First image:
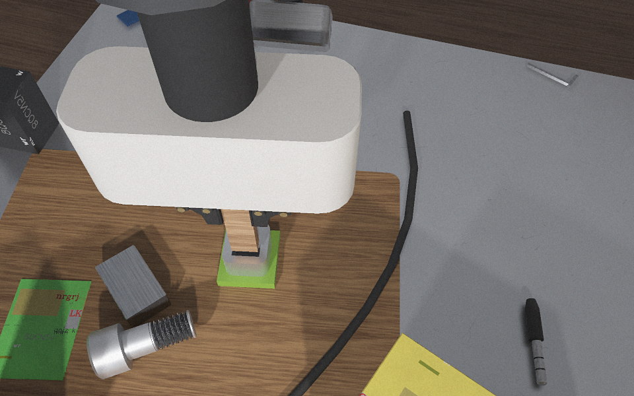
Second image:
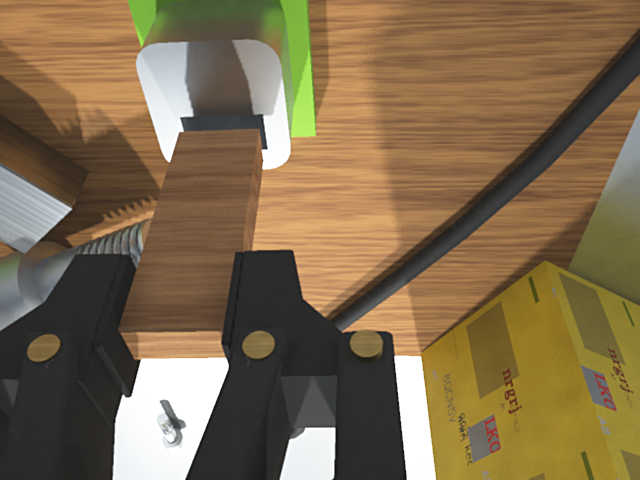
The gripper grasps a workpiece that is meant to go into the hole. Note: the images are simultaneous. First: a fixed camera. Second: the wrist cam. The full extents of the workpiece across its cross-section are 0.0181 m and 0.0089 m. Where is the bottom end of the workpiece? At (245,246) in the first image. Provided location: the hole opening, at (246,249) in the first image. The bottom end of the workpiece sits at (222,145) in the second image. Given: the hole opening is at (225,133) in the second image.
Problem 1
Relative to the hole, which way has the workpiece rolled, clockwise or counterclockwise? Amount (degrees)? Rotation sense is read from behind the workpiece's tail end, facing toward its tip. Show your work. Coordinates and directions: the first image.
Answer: Across its tip, its midline runs from (233,245) to (258,246)
Matched to the hole, that would run from (233,245) to (258,246)
So it's rolled about 0°
=> 0 degrees
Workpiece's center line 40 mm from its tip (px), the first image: (239,215)
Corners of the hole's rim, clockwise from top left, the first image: (233,242), (260,243), (259,256), (231,255)
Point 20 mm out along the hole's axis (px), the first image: (243,235)
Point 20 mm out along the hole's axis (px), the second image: (212,190)
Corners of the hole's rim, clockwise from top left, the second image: (179,116), (263,114), (268,149), (189,152)
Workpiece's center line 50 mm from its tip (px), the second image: (183,326)
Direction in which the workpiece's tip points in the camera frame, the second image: [0.02, -0.73, 0.68]
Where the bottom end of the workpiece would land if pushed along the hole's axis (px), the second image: (225,132)
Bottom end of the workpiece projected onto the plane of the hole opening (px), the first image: (246,249)
